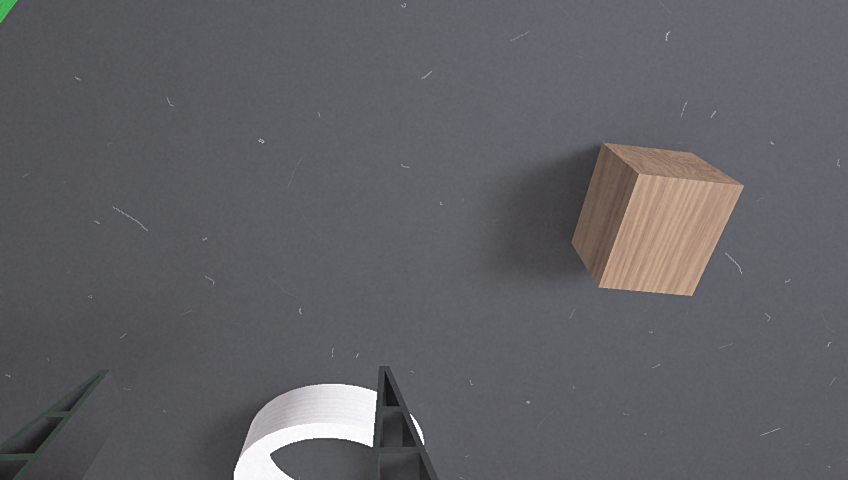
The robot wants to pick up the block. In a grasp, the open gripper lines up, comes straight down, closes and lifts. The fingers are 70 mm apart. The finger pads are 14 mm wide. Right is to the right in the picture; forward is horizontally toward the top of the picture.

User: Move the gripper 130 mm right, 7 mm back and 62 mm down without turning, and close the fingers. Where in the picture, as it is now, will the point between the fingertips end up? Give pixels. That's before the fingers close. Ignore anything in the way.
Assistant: [628, 277]

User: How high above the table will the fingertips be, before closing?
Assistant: 19 mm

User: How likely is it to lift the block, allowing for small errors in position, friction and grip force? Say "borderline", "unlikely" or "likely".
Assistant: borderline

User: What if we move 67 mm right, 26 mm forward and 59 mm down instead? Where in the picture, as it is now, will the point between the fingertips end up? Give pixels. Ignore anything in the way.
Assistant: [476, 204]

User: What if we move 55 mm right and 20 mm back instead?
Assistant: [451, 434]

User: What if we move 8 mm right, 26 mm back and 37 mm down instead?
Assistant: [315, 362]

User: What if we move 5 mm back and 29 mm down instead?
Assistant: [278, 332]

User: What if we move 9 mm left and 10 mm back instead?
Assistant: [224, 413]

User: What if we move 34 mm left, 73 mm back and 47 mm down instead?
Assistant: [230, 431]
